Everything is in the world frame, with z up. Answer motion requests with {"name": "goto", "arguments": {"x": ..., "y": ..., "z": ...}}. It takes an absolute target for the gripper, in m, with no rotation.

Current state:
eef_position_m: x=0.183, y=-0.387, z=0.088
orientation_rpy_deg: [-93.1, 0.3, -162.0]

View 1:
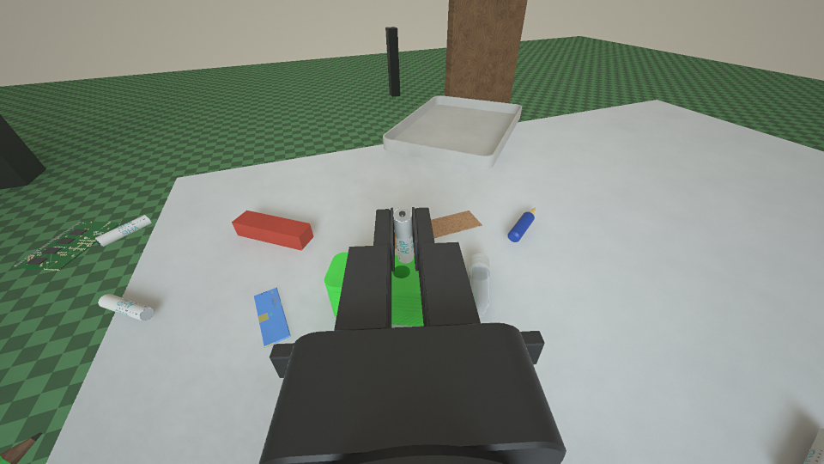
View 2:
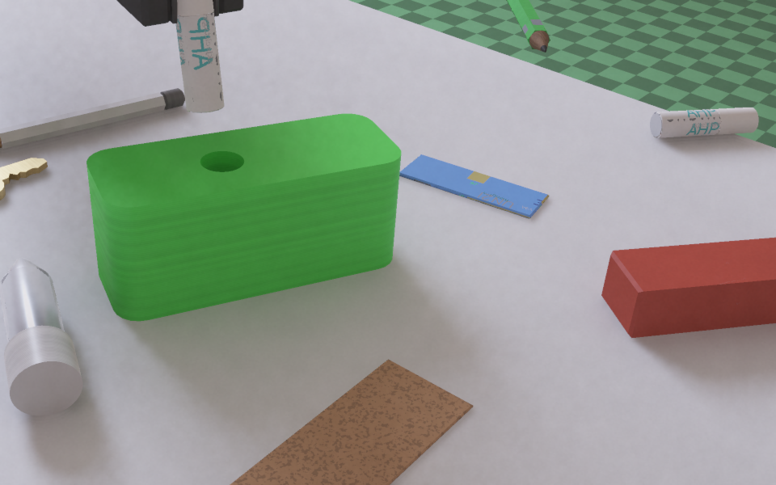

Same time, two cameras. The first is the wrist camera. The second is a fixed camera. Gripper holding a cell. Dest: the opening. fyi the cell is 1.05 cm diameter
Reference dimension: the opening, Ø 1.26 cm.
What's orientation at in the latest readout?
[-93.1, 0.3, -162.0]
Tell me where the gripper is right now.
x=0.183, y=-0.387, z=0.088
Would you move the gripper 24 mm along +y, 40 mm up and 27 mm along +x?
{"name": "goto", "arguments": {"x": 0.210, "y": -0.363, "z": 0.128}}
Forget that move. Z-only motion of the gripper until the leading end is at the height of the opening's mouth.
{"name": "goto", "arguments": {"x": 0.183, "y": -0.387, "z": 0.072}}
